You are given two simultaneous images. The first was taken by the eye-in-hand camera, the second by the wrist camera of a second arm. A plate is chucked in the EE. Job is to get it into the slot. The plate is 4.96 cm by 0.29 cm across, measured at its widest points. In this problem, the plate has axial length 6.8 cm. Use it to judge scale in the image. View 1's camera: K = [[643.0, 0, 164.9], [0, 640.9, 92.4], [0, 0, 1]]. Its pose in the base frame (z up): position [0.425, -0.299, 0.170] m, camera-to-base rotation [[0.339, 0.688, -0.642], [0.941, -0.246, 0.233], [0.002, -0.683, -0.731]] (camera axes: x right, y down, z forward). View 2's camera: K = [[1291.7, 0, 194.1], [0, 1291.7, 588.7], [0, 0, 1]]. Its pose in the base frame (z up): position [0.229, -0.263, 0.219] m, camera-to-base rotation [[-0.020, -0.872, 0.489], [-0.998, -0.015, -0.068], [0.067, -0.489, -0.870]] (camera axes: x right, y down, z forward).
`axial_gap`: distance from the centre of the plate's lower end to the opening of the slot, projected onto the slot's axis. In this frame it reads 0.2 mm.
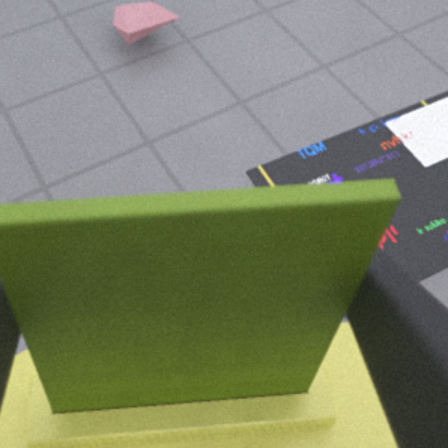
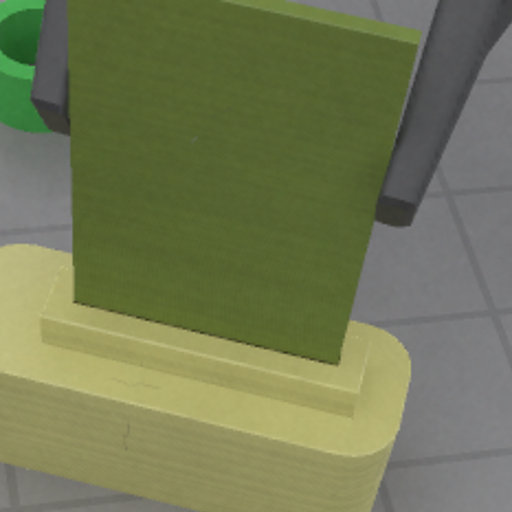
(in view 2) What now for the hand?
It's lined up and straight, so guide it straight in.
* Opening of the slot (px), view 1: [181, 394]
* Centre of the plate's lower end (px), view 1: [181, 394]
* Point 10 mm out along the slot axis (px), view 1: [182, 376]
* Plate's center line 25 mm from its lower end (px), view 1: [184, 343]
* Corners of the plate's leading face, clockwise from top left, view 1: [53, 396], [304, 376], [307, 392], [52, 412]
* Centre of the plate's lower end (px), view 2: [206, 327]
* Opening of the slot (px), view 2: [206, 327]
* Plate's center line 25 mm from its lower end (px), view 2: [218, 226]
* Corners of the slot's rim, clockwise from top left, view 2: [77, 289], [341, 353], [338, 366], [72, 302]
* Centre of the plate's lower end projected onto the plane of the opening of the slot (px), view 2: [206, 327]
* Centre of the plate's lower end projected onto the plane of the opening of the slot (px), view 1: [181, 394]
